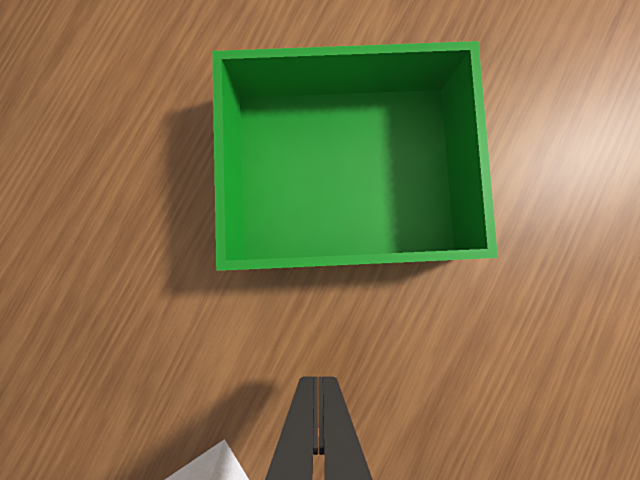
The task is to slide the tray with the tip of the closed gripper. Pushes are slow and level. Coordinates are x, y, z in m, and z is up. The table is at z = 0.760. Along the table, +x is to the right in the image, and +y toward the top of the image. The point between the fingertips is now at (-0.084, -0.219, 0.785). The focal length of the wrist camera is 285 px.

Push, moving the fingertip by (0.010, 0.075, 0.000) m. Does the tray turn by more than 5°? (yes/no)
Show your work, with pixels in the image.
The push goes from (318, 379) to (341, 208).
In the image, it goes mostly up.
The center of mass is at (346, 168). Projected to the push's height, it's at (349, 158).
The push's line passes through the center of mass.
Pushing up, through the center of mass, slides it with almost no turn.
Answer: no
